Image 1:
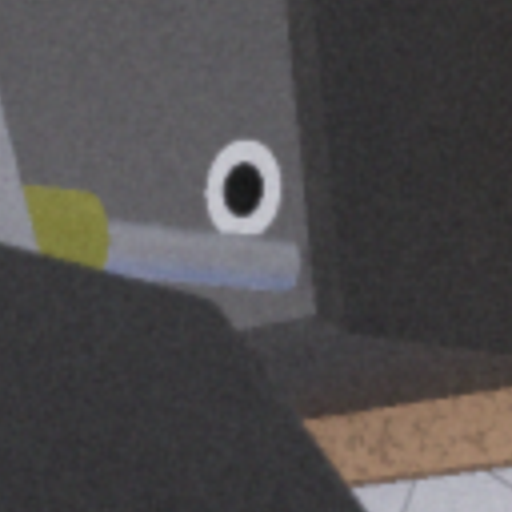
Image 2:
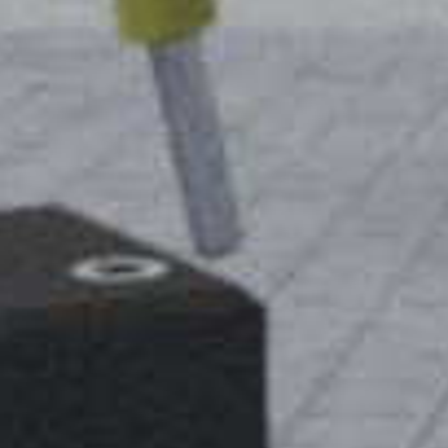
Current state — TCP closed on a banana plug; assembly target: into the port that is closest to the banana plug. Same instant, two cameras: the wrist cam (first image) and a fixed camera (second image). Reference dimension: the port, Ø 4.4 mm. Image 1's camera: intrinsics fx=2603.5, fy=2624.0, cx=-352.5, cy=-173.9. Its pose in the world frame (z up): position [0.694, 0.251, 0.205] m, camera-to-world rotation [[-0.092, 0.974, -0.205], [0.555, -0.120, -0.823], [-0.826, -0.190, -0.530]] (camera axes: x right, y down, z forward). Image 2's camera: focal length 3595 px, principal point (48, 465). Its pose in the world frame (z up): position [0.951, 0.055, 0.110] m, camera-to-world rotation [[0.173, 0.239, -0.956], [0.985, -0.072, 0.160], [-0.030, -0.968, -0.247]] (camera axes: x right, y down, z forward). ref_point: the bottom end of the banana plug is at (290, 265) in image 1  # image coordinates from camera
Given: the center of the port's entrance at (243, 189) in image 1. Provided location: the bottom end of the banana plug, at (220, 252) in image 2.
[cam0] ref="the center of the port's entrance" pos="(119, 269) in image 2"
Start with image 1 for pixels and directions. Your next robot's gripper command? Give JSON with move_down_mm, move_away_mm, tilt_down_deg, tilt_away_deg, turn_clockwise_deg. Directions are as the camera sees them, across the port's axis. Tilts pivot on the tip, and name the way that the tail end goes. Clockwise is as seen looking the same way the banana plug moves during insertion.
{"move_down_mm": -5.0, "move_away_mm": 7.5, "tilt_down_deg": -2, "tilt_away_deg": -12, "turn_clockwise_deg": 0}
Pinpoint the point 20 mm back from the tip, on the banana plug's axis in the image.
(56, 242)
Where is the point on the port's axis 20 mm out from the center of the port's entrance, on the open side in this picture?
(51, 157)
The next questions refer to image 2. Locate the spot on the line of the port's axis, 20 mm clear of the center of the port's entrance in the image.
(112, 17)
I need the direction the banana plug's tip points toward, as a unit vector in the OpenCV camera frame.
[0.23, 0.93, 0.29]
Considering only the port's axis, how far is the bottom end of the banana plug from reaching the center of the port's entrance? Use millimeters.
2 mm
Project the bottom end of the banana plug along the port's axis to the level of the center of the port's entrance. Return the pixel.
(221, 278)
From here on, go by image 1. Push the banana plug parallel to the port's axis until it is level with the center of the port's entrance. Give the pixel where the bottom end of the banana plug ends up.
(308, 268)
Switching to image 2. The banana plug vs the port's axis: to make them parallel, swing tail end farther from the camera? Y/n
yes
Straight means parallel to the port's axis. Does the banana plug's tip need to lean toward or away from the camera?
It needs to lean toward the camera.
